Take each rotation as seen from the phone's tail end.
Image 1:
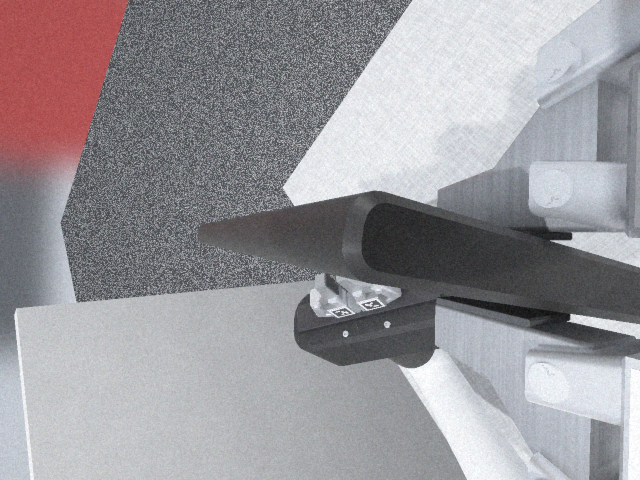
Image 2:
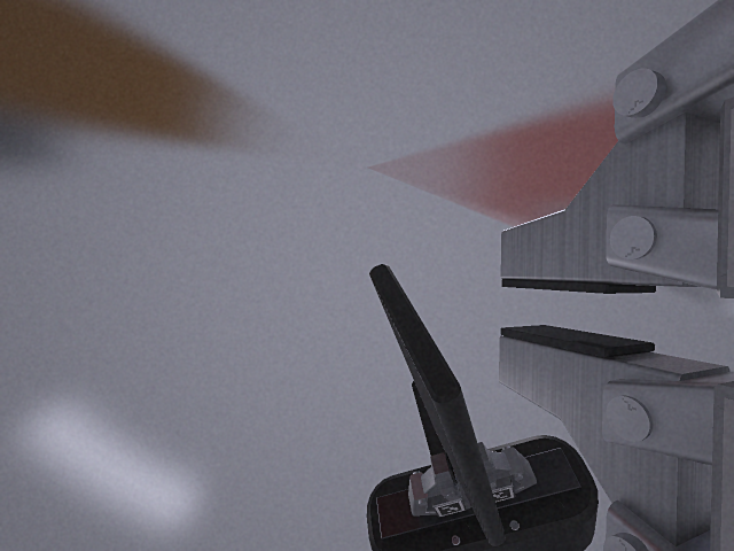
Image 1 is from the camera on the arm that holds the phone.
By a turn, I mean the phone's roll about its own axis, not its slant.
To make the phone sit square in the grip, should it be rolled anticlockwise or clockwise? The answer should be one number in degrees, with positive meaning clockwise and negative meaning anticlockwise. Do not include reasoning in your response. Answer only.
-10

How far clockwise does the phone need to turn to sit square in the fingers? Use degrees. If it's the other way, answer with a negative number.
-10
